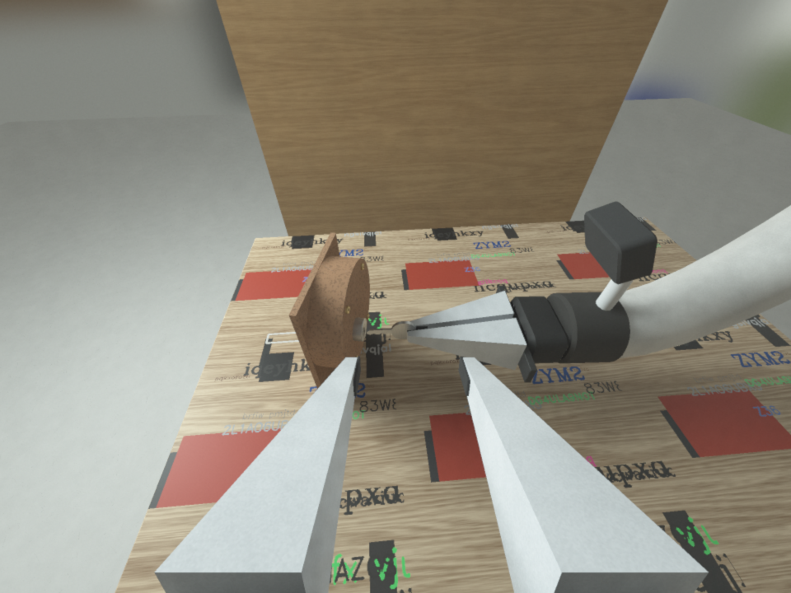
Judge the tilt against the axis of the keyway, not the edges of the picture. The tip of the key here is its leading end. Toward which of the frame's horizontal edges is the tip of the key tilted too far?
Toward the bottom edge
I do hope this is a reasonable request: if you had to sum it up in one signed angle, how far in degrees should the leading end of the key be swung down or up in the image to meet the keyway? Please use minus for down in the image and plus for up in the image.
+9°
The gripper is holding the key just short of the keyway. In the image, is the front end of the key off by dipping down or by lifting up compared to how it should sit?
down
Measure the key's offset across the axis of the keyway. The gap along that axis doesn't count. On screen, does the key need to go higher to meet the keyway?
Yes
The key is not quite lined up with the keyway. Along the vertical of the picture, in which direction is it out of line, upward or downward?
Downward
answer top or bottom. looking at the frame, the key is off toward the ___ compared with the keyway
bottom
